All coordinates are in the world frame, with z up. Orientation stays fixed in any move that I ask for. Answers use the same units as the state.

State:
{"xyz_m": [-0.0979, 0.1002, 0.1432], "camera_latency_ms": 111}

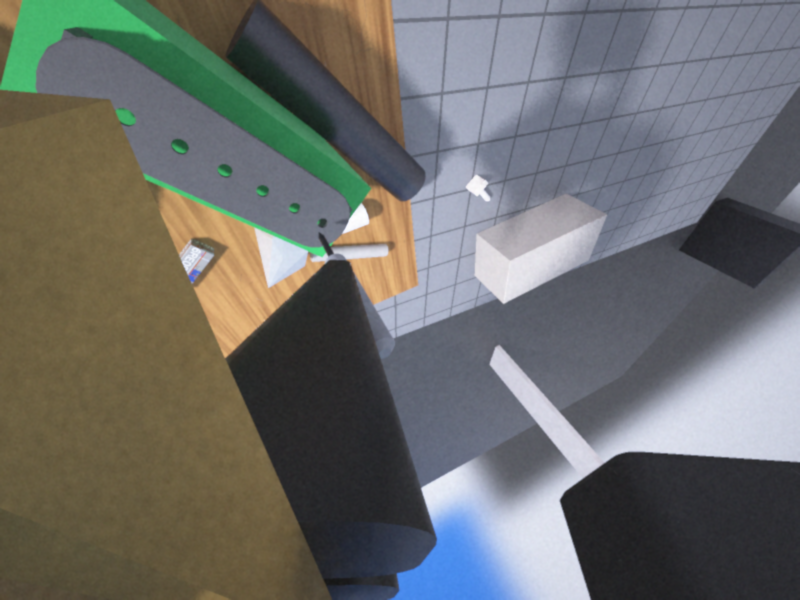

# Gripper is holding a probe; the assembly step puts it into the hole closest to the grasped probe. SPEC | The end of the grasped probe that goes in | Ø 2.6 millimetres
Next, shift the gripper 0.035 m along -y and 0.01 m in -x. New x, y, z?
[-0.1079, 0.0652, 0.1432]
